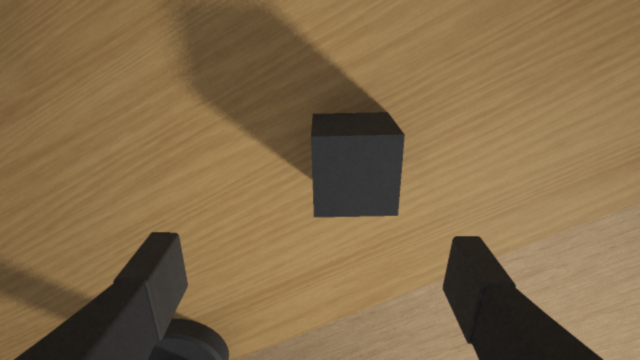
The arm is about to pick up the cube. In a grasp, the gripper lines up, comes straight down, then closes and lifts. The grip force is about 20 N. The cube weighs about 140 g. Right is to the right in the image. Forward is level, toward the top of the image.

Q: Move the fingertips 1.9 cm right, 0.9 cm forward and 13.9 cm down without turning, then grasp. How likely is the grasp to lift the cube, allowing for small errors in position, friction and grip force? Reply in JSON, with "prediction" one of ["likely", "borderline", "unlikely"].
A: {"prediction": "borderline"}

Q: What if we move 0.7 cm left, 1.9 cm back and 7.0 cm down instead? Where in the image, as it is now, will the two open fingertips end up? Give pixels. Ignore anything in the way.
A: (226, 203) and (379, 205)

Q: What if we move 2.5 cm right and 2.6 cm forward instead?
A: (264, 180) and (557, 184)

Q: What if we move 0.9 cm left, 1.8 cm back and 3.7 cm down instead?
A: (202, 238) and (388, 241)

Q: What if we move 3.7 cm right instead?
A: (313, 260) and (574, 263)
